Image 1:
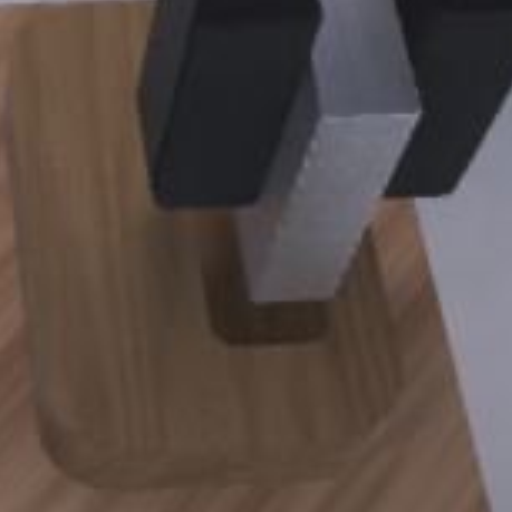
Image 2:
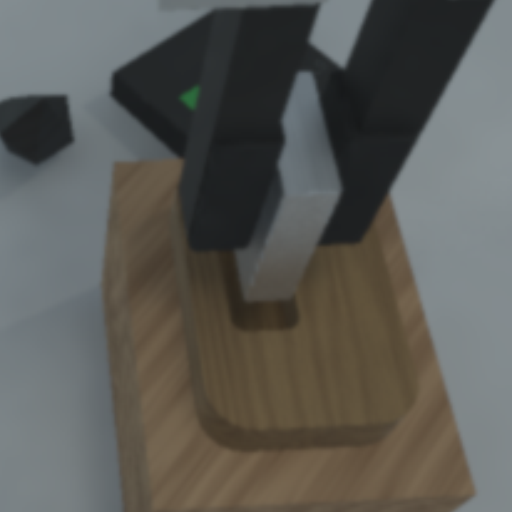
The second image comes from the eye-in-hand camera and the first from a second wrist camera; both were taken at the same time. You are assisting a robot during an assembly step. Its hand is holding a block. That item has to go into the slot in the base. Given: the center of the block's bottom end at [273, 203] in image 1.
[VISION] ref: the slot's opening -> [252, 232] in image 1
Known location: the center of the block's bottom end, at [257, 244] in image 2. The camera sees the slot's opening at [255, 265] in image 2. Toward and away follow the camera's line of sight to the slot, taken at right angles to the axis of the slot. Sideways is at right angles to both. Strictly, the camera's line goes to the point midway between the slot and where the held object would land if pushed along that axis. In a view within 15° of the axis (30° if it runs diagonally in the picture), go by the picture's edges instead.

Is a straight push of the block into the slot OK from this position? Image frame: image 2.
Yes. It's lined up and straight, so slide it straight in.
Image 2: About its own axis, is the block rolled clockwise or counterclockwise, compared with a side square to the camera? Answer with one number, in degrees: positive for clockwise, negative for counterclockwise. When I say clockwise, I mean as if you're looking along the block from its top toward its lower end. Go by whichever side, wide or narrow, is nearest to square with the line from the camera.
-25.5
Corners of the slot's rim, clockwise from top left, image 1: [177, 131], [288, 125], [334, 342], [213, 348]
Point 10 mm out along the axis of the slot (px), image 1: [271, 180]
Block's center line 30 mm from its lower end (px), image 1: [343, 15]
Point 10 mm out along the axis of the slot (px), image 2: [266, 235]
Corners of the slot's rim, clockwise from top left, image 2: [211, 207], [275, 203], [302, 328], [232, 332]
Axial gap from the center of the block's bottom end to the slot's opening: 6.5 mm
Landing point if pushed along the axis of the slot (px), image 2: [250, 263]
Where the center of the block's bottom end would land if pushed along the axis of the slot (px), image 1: [260, 236]
